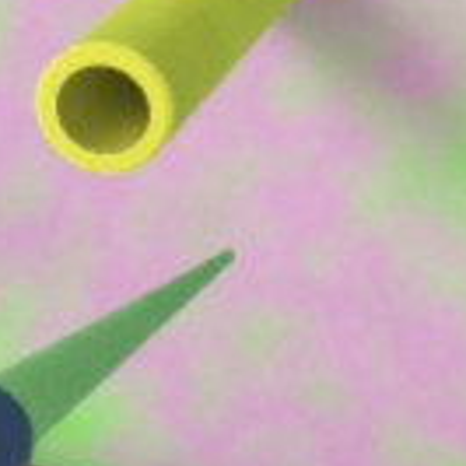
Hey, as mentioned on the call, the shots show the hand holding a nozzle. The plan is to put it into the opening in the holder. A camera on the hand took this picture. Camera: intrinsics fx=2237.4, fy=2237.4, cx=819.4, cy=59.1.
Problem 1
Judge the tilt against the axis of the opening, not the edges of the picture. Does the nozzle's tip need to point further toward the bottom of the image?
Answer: No

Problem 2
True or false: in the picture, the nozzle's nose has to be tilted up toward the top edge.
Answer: True

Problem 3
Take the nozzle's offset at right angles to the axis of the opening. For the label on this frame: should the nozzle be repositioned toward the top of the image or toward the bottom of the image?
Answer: Top

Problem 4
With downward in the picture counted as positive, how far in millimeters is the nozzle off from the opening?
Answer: +10.6 mm

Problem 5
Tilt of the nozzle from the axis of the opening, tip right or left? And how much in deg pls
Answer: right, 6 degrees
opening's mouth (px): [103, 110]
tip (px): [228, 255]
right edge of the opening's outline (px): [150, 110]
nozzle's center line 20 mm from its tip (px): [119, 334]
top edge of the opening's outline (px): [98, 64]
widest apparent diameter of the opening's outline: 97 px
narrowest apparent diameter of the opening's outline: 87 px
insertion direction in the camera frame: [0.00, -0.28, 0.96]
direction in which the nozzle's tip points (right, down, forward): [0.10, -0.17, 0.98]
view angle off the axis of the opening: 25 degrees
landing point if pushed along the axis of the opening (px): [237, 242]
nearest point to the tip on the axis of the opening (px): [92, 121]
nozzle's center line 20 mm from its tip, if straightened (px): [152, 365]
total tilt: 9 degrees
